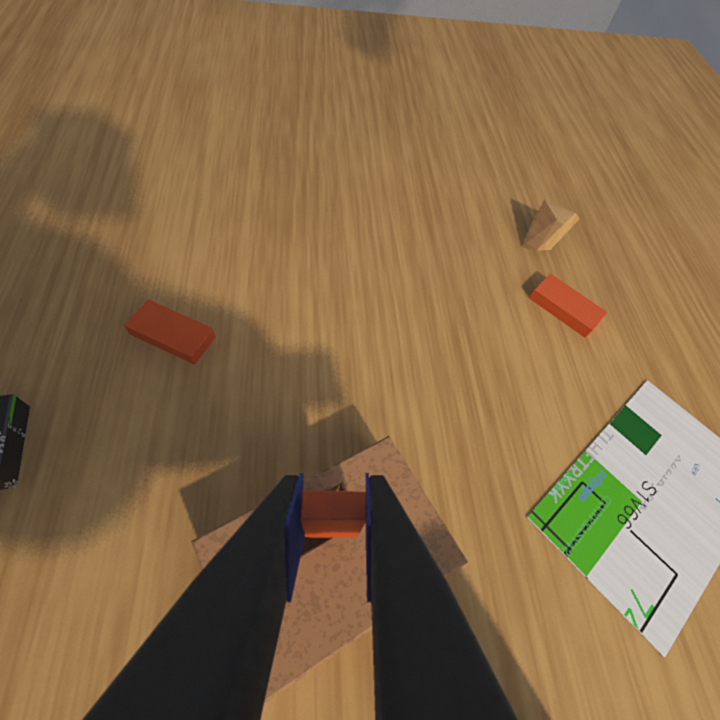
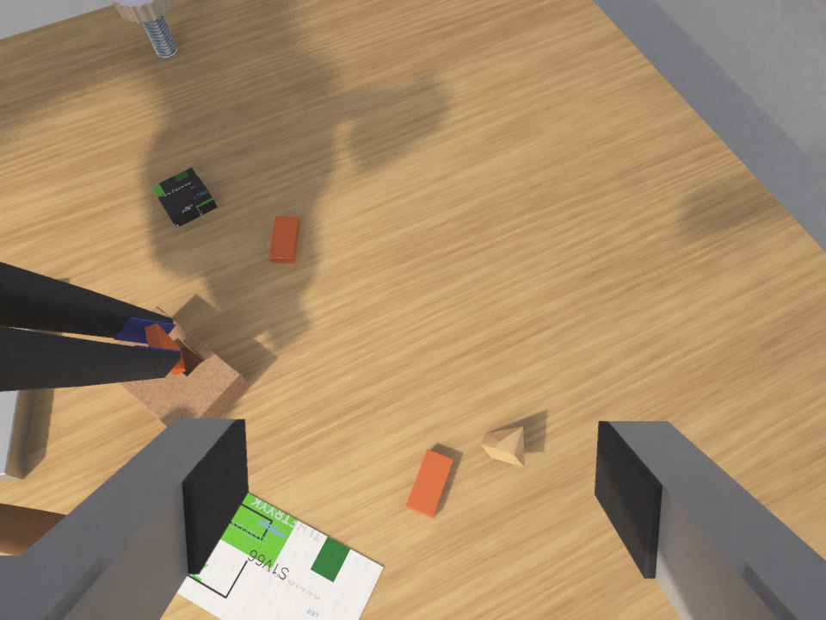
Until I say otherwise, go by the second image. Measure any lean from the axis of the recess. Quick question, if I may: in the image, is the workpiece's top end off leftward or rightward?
It is off 2° leftward.

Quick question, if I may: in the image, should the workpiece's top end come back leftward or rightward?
It should come back 2° rightward.

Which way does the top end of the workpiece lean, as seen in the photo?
Left

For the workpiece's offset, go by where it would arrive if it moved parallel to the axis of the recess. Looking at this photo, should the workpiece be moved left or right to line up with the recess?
It should be moved right.

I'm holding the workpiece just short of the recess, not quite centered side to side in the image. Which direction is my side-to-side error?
Leftward.

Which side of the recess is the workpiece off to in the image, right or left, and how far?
Left, 1.0 mm

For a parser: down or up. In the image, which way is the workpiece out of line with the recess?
down

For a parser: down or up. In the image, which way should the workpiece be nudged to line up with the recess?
up

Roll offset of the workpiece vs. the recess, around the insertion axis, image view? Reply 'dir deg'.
cw 30

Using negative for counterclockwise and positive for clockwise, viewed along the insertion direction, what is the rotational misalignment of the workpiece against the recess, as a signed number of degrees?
+30°
